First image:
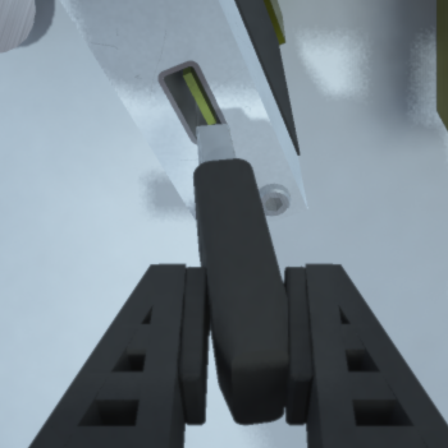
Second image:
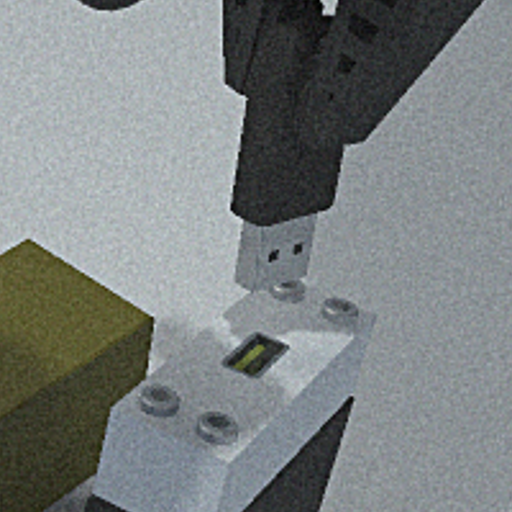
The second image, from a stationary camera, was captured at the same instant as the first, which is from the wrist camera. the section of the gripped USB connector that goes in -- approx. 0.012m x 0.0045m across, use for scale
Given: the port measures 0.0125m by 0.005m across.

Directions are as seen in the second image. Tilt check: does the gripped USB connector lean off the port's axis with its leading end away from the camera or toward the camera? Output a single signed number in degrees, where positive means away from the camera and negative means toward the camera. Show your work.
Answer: If it were straight, the gripped USB connector would be seen about 63° from end-on
It's seen about 65° from end-on
Its rear end leans 65 - 63 = 2° away from the camera, so its leading end points toward the camera
So: -2

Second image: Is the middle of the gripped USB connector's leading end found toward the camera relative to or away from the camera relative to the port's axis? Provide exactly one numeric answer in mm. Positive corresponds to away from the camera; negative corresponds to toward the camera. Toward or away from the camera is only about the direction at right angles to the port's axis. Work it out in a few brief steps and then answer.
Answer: The second image: leading end at (270, 279), port at (255, 355)
The first image: leading end at (213, 160), port at (194, 105)
Let g be the gap along the axis, d the offset away from the second image's camera, and s the offset to the right in the second image
s ≈ -1.0 mm
In the second image it looks 12.0 mm out along the axis: 0.87 g + 0.5 d = 12.0
In the first image it looks 2.6 mm across the axis (right is positive): 0.66 d - 0.75 s = 2.6
Solving: g = 12.2 mm, d = 2.8 mm
So: 2.8

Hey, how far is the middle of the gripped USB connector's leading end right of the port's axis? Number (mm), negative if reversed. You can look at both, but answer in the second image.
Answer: -1.0

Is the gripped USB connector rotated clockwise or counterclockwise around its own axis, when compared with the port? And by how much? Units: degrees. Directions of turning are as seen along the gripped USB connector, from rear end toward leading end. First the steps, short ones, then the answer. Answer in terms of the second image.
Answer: Across its leading end, its midline runs from (260, 274) to (280, 285)
Matched to the port, that would run from (257, 275) to (283, 283)
So it's rolled about 21° clockwise
So: clockwise, 21°

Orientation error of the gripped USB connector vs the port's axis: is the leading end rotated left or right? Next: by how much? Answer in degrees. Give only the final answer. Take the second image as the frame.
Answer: right, 5°

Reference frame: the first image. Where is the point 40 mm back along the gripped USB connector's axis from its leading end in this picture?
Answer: (257, 381)

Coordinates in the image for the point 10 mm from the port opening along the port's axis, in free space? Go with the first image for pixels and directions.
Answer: (195, 142)

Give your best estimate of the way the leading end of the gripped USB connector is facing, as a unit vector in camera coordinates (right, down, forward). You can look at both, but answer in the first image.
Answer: [-0.15, -0.72, 0.67]

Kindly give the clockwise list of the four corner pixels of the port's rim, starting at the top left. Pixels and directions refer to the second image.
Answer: (224, 364), (258, 334), (285, 346), (253, 376)

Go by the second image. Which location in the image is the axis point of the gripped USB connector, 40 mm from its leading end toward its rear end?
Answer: (311, 31)

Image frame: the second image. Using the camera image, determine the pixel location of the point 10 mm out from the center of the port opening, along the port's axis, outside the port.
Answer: (270, 301)

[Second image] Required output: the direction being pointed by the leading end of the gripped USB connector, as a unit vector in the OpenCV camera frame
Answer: [-0.08, 0.86, 0.51]

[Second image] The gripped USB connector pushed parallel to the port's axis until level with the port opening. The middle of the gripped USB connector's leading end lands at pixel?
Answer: (252, 345)

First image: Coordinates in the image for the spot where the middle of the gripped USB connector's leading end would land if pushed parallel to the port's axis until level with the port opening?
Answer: (211, 113)

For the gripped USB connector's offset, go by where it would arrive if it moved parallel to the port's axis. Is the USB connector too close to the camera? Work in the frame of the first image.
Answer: No.

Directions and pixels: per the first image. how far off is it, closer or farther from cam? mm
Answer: farther, 1.5 mm

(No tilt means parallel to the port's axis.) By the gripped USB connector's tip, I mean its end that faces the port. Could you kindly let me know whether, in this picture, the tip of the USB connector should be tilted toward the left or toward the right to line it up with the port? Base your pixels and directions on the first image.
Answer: The tip should be tilted toward the right.

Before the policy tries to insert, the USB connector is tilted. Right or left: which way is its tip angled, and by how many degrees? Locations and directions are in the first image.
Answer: Left, 5 degrees
